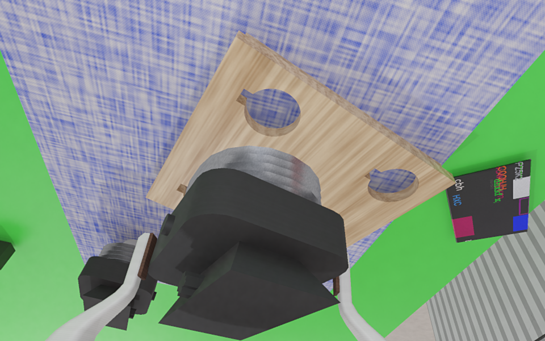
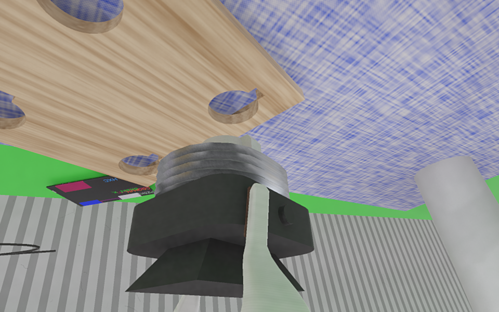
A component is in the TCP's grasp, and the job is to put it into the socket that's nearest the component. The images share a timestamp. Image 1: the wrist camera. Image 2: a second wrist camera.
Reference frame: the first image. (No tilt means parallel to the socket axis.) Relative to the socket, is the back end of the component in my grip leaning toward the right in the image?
Yes
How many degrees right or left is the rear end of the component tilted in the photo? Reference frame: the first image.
3° right.
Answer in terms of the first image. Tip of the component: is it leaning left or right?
Left.
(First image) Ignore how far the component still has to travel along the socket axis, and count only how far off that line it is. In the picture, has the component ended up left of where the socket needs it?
Yes
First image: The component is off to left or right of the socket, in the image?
Left
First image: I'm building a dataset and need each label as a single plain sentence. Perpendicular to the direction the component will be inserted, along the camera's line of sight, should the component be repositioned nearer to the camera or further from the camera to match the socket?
It should be repositioned nearer to the camera.
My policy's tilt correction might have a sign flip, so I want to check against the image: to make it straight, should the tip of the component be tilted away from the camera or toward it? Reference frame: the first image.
The tip should be tilted away from the camera.
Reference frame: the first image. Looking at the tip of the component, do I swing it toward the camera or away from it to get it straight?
Away
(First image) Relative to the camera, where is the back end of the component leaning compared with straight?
Away from the camera
